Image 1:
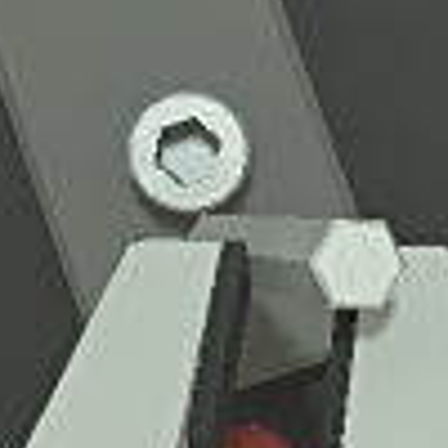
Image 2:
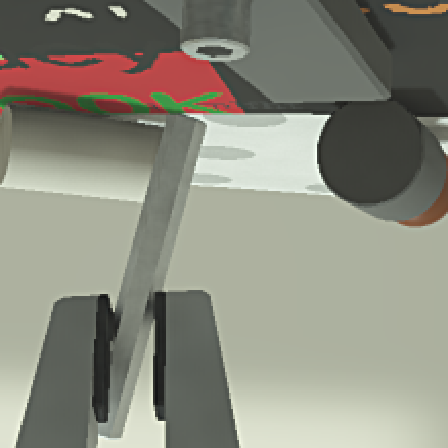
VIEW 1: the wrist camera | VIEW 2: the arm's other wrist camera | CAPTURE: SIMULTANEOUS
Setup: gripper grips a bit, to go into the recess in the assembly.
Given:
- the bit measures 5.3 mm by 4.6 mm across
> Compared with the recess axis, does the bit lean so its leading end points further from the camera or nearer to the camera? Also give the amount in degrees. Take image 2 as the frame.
Nearer, 4°

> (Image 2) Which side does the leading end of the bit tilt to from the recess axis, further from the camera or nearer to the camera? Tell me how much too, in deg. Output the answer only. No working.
Nearer, 4°

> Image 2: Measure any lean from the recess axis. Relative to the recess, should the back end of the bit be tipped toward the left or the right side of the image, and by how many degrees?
Toward the right side, 12 degrees

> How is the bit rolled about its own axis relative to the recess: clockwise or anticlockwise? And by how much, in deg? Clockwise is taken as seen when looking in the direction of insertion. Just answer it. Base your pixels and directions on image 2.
Clockwise, 22°

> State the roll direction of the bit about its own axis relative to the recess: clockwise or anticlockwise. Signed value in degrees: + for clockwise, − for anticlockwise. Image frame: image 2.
22

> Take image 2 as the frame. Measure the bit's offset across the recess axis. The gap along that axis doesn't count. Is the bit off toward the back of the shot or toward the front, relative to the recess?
Toward the front

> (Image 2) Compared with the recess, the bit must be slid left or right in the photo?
Right

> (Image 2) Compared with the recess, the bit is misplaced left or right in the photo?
Left
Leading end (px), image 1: [219, 246]
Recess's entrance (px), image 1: [187, 151]
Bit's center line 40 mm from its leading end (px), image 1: [348, 263]
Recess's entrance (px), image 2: [214, 51]
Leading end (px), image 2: [187, 118]
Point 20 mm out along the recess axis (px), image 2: [208, 194]
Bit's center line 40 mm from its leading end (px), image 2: [106, 416]
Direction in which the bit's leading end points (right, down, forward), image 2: [0.26, -0.96, -0.03]
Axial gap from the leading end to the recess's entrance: 11 mm
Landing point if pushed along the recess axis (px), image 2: [191, 36]
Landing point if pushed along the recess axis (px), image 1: [225, 235]

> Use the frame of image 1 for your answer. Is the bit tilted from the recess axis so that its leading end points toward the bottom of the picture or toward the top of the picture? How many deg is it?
Down, 3°

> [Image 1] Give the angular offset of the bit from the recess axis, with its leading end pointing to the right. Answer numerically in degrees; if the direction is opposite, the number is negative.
-12

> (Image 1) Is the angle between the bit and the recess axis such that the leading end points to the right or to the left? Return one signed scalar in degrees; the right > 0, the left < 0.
-12
